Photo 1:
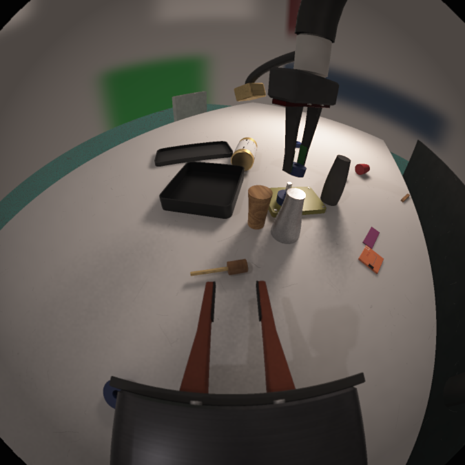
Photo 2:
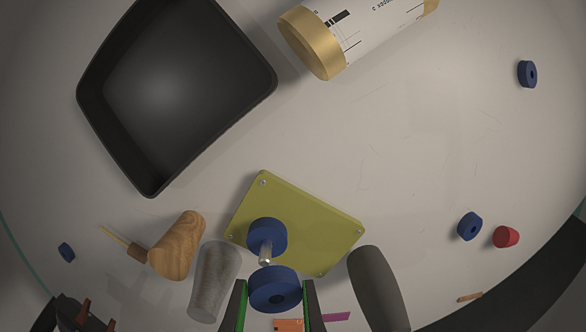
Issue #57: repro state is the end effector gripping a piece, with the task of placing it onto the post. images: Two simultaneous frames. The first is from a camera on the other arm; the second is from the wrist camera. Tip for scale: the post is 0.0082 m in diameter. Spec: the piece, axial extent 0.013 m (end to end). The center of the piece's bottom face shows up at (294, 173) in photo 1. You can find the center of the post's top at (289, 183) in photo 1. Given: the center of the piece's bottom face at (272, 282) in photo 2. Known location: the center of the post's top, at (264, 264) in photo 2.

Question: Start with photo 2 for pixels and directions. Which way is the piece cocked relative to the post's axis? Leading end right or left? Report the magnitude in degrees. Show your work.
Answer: Leading end at (272, 282)
10 mm back along its center line: (275, 295)
If it were straight, that would be at (272, 295)
The difference has a component of 3.4 px right
At about 1.82 px/mm, that's 3.4 / 1.82 = 1.9 mm
Its tail end leans asin(1.9 / 10) = 11° that way, so its leading end points left
Answer: 11° left
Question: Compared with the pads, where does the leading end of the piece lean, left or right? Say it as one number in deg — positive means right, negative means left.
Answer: -11
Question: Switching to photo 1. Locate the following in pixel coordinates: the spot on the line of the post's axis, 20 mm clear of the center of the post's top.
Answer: (292, 171)
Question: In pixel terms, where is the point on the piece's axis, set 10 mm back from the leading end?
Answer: (296, 167)
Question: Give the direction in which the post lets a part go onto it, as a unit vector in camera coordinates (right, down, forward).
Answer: [-0.03, 0.69, 0.73]
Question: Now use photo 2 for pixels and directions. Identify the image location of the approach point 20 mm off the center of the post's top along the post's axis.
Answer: (261, 287)
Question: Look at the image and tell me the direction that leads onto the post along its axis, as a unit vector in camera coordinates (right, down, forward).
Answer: [-0.03, -0.33, 0.94]
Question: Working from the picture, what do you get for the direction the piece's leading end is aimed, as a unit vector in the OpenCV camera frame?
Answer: [-0.21, -0.33, 0.92]
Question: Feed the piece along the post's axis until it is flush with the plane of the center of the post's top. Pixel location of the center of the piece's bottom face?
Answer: (273, 264)
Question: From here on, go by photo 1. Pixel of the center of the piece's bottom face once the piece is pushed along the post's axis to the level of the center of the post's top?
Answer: (292, 182)
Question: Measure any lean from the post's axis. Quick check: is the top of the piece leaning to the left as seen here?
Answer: No.
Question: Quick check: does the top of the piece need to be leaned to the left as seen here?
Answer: Yes.
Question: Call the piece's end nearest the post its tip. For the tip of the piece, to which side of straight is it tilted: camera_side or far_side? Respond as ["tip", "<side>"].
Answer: ["tip", "camera_side"]
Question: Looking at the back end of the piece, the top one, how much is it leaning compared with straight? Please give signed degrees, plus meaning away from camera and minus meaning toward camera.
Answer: +9°
